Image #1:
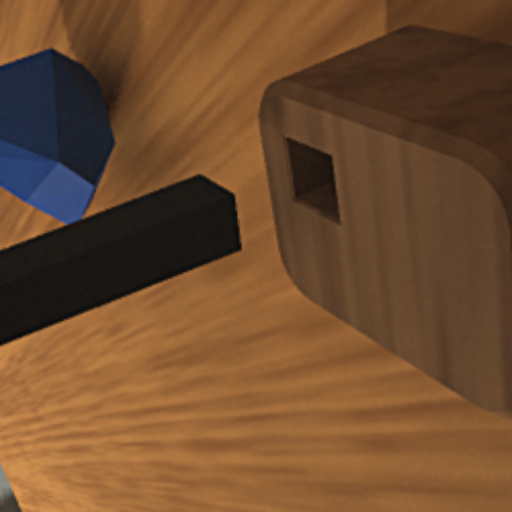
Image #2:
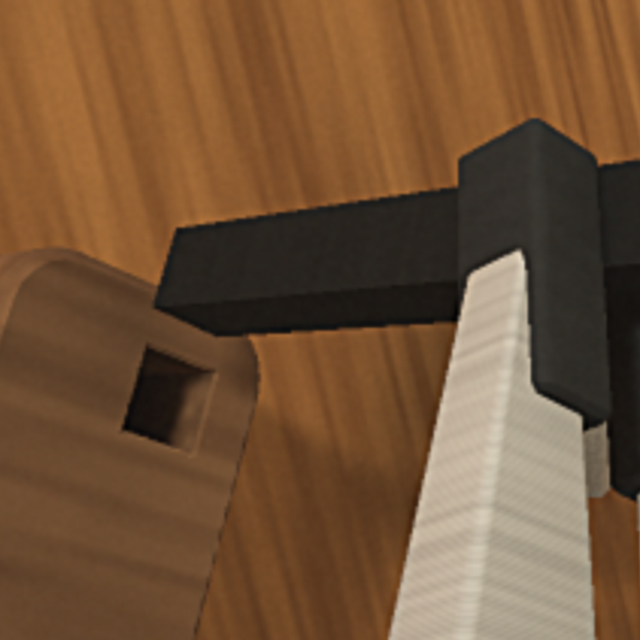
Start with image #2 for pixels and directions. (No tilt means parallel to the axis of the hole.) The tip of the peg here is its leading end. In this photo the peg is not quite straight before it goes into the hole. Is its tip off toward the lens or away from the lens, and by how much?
Toward the lens, 2°
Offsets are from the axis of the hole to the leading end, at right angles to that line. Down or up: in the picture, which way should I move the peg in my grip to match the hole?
down
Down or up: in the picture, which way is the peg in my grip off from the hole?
up
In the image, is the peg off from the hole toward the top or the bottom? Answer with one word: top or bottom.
top
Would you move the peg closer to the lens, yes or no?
No
